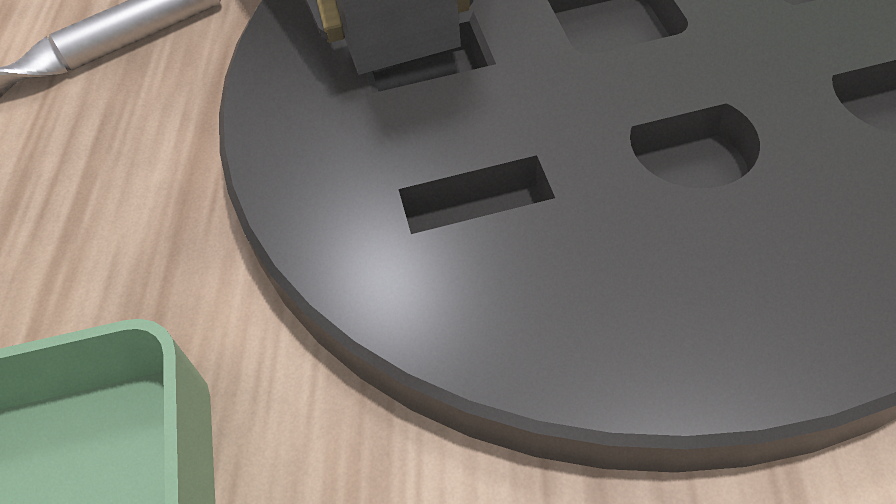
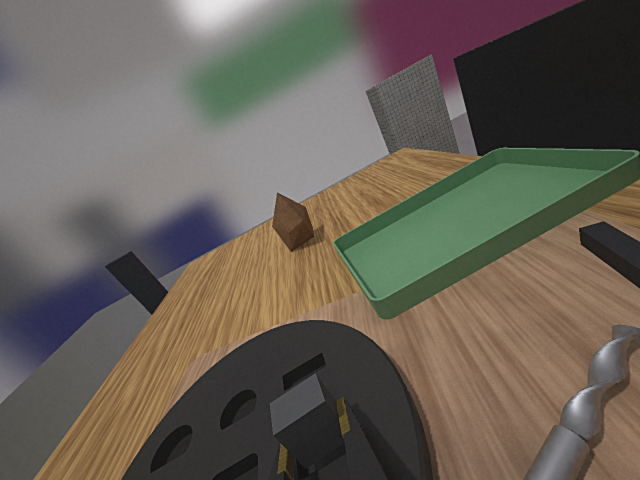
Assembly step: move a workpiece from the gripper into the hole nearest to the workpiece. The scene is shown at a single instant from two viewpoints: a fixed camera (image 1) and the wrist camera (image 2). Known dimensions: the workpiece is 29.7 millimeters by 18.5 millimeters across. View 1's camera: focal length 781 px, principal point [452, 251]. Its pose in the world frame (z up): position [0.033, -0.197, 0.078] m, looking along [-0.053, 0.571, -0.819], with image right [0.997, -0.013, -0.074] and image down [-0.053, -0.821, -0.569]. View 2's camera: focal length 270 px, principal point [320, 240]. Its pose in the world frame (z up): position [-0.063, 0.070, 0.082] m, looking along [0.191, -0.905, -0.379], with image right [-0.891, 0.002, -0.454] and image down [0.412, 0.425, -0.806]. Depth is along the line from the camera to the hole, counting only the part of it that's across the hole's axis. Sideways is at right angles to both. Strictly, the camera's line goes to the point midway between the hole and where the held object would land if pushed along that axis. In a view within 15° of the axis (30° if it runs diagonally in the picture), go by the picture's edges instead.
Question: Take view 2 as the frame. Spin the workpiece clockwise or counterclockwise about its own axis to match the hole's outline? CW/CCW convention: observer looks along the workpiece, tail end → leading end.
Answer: Clockwise
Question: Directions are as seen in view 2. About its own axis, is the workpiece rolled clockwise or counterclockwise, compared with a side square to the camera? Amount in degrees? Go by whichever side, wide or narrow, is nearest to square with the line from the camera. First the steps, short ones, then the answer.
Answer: Across its leading end, its midline runs from [302, 451] to [346, 421]
Square to the camera, that would run from [306, 460] to [341, 414]
So it's rolled about 21° clockwise
=> Clockwise, 21°
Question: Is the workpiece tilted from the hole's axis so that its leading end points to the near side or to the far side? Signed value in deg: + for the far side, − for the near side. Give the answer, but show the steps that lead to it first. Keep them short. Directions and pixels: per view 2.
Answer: If it were straight, the workpiece would be seen about 38° from end-on
It's seen about 38° from end-on
Its tail end leans 38 - 38 = 0°
=> 0
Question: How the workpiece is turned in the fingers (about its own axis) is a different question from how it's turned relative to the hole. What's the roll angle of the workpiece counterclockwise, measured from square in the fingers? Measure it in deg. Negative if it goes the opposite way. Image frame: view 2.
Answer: 3
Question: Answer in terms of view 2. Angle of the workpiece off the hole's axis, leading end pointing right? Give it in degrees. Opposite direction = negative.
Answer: 0
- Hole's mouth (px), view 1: [424, 50]
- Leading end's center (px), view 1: [401, 39]
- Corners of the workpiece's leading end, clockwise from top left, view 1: [342, 33], [440, 7], [460, 46], [358, 74]
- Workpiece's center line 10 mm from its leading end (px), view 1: [396, 10]
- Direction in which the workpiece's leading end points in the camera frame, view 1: [0.07, 0.57, 0.82]
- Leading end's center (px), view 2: [324, 436]
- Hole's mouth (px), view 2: [318, 444]
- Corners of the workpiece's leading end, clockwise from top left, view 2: [299, 436], [341, 407], [352, 436], [305, 469]
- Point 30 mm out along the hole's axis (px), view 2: [293, 415]
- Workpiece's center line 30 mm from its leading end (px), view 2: [299, 406]
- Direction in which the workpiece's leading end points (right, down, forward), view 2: [0.45, 0.81, 0.38]
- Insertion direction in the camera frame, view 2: [0.45, 0.81, 0.38]
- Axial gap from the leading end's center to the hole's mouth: 4.7 mm
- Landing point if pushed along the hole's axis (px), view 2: [328, 440]
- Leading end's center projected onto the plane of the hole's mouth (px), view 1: [403, 52]
